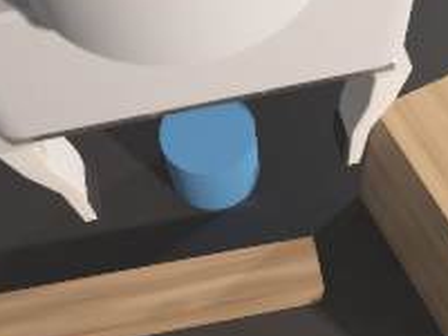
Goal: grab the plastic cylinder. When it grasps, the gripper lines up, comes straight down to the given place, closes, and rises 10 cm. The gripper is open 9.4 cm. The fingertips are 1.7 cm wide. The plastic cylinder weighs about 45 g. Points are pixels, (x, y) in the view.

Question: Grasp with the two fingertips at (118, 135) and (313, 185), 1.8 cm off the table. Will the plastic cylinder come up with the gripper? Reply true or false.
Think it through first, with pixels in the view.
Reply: Way in: clear.
The fingers overlap it by 2.0 cm from their tips.
Width at the pads: 4.0 cm
Once gripped, the pads press on it head-on.
Weight: about 45 g
Center of mass: (211, 151), 0.3 cm horizontally from the middle of where it's gripped
The pads can hold that.
Answer: true
